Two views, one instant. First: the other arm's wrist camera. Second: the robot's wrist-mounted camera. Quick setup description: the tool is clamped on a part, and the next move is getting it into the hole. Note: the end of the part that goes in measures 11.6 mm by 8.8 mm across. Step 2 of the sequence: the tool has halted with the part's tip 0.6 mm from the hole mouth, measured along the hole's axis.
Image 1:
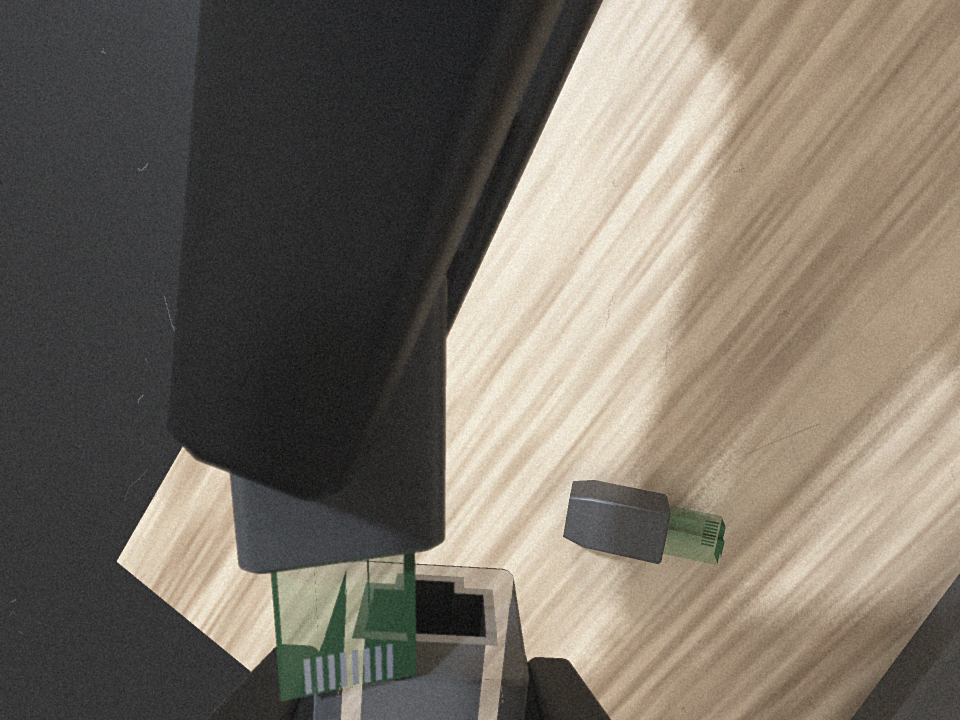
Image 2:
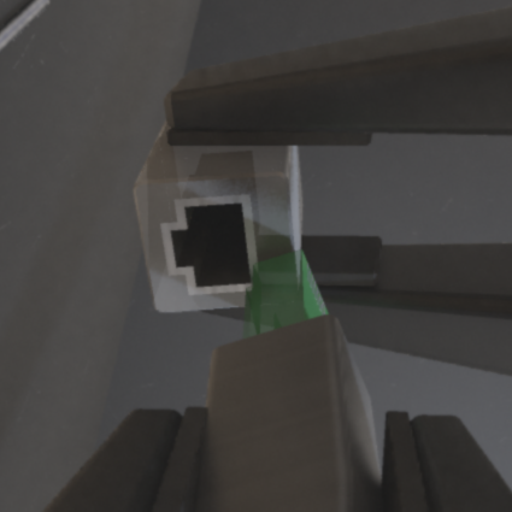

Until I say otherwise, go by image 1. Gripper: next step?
Swing the part's rear end 4° to the right and 2° away from the viewer, pivoting on its tip. Roll it 14° clockwise, as seen from its rear end. Move the part 7.6 mm to the right and 8.5 mm away from the viewer. Then guide it straight in.
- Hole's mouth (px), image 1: (427, 612)
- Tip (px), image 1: (347, 662)
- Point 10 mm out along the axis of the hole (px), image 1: (434, 527)
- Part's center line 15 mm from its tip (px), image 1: (341, 517)
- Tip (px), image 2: (291, 288)
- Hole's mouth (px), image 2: (218, 245)
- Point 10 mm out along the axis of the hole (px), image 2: (207, 293)
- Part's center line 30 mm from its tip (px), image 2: (295, 495)
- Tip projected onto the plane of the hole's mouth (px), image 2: (292, 285)
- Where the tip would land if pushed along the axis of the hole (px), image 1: (347, 668)

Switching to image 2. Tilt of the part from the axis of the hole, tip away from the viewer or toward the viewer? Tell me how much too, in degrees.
Toward, 3°

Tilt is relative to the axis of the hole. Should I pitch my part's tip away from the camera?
Yes.
